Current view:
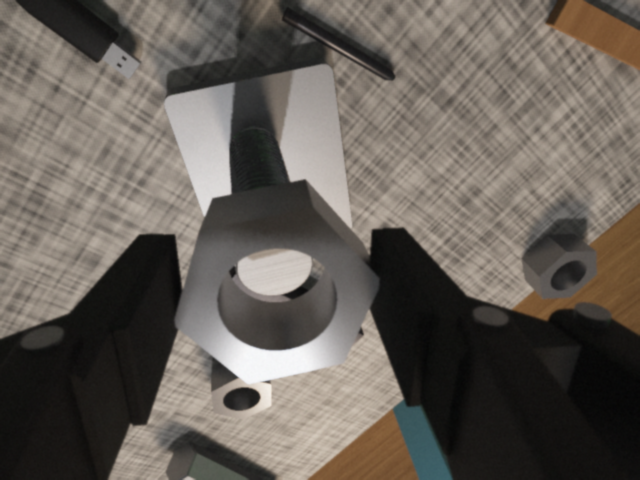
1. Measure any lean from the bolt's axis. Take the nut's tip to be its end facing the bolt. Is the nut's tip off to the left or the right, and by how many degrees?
The right, 4°

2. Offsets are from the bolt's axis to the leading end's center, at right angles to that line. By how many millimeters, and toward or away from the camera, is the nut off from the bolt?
12.6 mm toward the camera.

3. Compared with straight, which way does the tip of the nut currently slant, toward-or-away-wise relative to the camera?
Away from the camera
